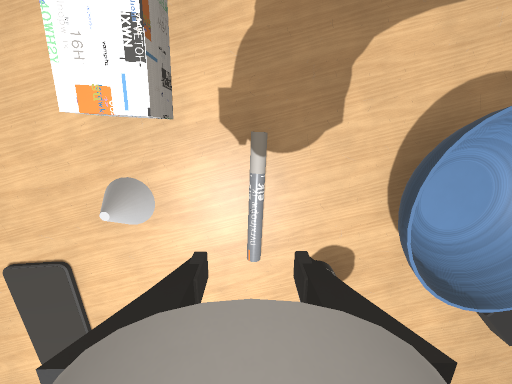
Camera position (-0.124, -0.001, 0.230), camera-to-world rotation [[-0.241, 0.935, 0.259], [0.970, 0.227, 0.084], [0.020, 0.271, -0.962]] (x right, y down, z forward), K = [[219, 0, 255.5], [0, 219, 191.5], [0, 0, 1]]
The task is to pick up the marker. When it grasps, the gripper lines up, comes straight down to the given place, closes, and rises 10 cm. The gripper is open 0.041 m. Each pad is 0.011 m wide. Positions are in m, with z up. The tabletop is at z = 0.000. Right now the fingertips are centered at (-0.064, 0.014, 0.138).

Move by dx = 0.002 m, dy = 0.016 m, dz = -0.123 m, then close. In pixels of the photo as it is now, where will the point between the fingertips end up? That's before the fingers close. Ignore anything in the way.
(266, 198)

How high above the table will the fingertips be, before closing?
0.015 m

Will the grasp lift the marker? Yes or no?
No

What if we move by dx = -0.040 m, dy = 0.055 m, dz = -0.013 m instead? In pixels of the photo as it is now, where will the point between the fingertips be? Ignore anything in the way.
(374, 204)

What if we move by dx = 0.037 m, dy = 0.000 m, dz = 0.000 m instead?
(234, 323)

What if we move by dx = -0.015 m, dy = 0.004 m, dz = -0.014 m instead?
(266, 226)

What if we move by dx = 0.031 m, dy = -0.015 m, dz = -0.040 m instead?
(219, 264)
